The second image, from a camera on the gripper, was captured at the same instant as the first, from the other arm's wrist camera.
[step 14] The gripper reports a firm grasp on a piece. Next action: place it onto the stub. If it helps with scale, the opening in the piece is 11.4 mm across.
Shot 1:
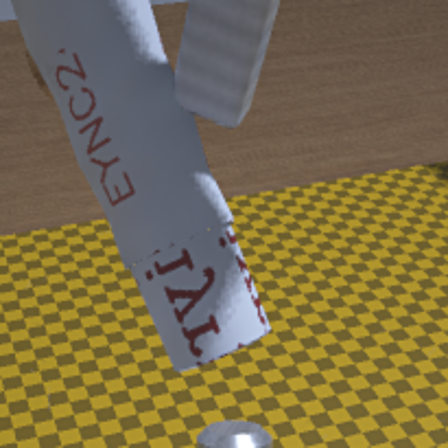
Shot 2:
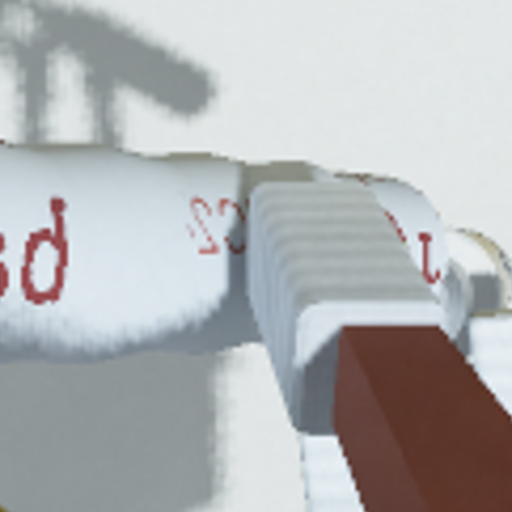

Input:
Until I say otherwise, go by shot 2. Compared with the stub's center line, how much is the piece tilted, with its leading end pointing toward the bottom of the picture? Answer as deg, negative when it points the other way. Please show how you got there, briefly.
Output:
Leading end at (376, 253)
30 mm back along its center line: (184, 253)
If it were straight, that would be at (332, 255)
The difference has a component of 2.1 px toward the top of the picture
At about 13.07 px/mm, that's 2.1 / 13.07 = 0.2 mm
Its back end leans asin(0.2 / 30) = 0° that way
So: 0
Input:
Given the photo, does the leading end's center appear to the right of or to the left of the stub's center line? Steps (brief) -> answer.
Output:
Leading end at (376, 253), stub at (409, 304)
Gap along the axis ≈ 9.6 mm
Pushed straight on, it lands at (386, 253)
Its miss has a component of 22.8 px to the left
Scale that way ≈ 10.25 px/mm
Offset = 22.8 / 10.25 = 2.2 mm
So: Left
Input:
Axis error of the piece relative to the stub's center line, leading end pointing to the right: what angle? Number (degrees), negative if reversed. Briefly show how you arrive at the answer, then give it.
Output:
Leading end at (376, 253)
30 mm back along its center line: (184, 253)
If it were straight, that would be at (332, 255)
The difference has a component of 154.1 px to the left
At about 13.01 px/mm, that's 154.1 / 13.01 = 11.8 mm
Its back end leans asin(11.8 / 30) = 23° that way, so its leading end points to the right
So: 23
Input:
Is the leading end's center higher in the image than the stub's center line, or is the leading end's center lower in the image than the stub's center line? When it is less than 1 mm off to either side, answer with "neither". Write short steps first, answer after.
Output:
Leading end at (376, 253), stub at (409, 304)
Gap along the axis ≈ 9.6 mm
Pushed straight on, it lands at (386, 253)
Its miss has a component of 50.6 px toward the top of the picture
Scale that way ≈ 9.96 px/mm
Offset = 50.6 / 9.96 = 5.1 mm
So: Higher
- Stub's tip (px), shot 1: (234, 427)
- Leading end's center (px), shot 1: (223, 351)
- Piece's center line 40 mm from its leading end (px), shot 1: (97, 46)
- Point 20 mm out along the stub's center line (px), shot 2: (389, 312)
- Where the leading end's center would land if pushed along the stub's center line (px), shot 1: (223, 417)
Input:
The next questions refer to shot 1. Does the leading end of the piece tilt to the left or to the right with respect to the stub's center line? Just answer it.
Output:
Right
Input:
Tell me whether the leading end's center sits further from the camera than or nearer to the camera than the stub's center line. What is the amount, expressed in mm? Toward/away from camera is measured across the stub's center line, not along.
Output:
Further, 5.3 mm
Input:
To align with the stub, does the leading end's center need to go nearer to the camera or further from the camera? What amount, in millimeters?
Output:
Nearer, 5.3 mm
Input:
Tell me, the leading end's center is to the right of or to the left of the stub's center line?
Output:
Left
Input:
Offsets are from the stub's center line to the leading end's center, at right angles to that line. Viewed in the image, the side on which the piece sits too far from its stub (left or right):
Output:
Left
